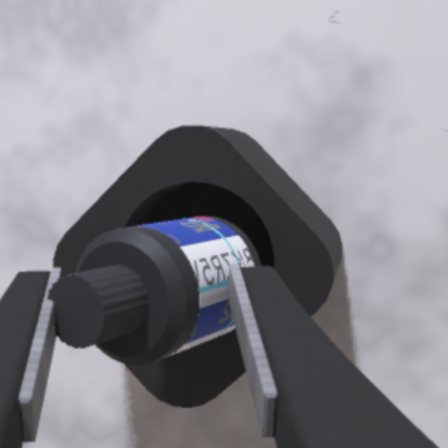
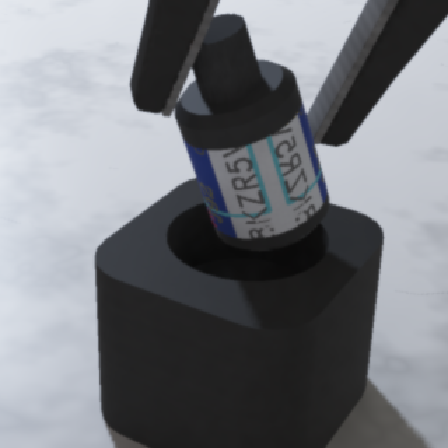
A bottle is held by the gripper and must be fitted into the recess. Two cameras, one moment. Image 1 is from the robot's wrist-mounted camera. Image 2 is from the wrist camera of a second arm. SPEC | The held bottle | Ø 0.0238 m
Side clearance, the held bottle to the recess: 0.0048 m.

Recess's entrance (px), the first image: [194, 262]
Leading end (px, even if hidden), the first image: [213, 274]
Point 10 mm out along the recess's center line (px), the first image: [182, 269]
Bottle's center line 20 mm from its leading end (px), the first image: [158, 289]
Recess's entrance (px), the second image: [247, 236]
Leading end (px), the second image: [274, 219]
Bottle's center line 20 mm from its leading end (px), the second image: [248, 137]
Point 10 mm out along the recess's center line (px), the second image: [249, 193]
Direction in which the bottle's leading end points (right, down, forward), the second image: [0.30, 0.80, 0.51]
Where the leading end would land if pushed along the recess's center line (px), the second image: [273, 237]
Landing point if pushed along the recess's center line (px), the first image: [217, 271]

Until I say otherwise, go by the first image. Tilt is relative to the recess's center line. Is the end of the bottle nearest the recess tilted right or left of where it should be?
right

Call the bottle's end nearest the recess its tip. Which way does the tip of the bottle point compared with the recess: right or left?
Right

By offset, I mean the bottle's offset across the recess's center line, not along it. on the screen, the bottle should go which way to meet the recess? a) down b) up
b

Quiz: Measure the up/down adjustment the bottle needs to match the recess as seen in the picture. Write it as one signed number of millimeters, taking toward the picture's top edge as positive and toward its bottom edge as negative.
+1.7 mm

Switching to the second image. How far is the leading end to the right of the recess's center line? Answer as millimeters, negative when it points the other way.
+5.3

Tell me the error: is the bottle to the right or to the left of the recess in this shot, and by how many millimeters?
To the right, 5.3 millimeters

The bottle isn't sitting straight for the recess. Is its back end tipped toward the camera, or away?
Toward
